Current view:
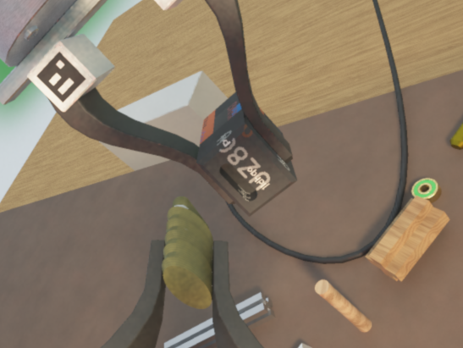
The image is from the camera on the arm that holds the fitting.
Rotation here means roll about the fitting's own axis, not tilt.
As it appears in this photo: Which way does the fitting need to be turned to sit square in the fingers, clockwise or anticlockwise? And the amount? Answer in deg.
30° clockwise
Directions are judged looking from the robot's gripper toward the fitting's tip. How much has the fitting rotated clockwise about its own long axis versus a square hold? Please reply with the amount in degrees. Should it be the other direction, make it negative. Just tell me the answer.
-30
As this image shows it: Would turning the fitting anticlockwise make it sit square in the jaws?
No
